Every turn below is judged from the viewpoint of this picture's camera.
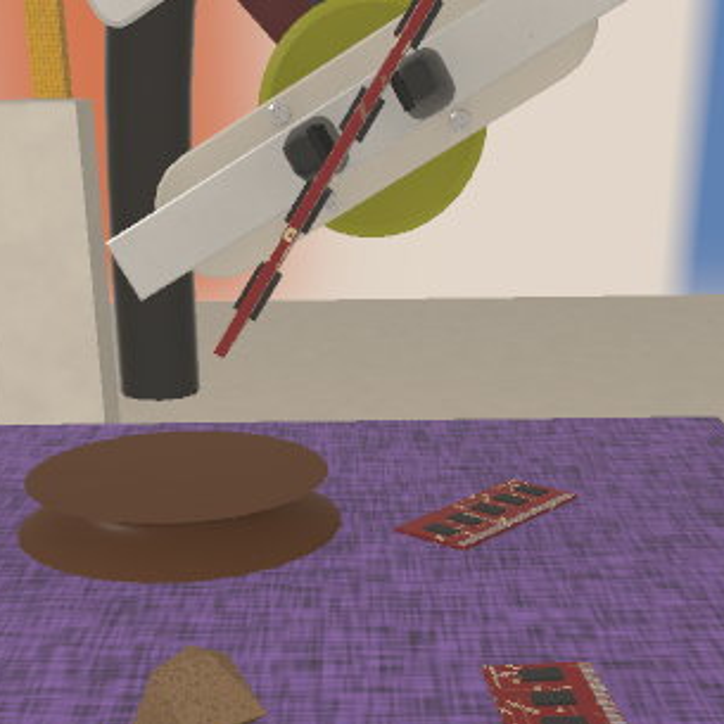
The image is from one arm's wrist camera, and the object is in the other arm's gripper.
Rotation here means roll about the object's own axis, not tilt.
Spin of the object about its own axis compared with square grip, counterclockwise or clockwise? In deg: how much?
Counterclockwise, 28°
